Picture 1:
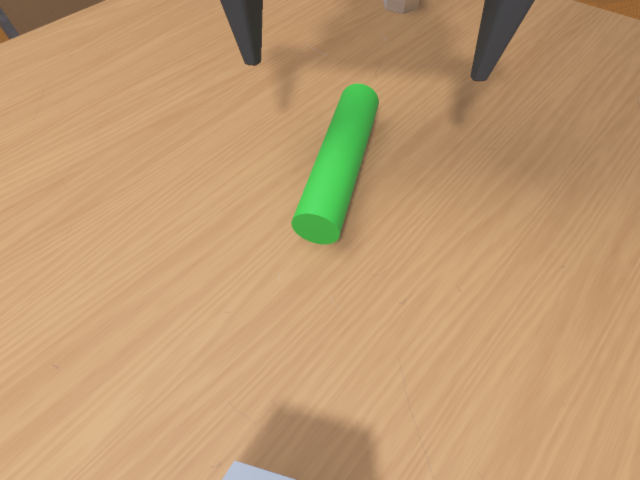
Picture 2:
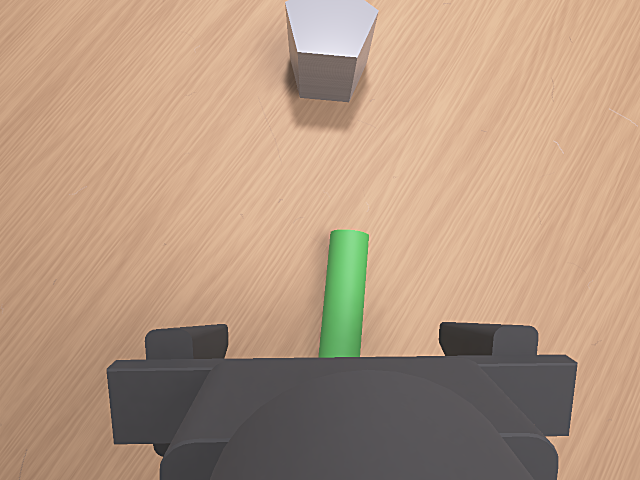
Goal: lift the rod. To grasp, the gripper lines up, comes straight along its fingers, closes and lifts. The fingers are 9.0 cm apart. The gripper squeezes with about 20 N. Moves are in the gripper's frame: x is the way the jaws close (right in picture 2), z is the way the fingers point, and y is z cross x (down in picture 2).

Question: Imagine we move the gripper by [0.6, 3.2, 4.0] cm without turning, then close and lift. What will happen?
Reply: It's held firmly, and lifts cleanly.
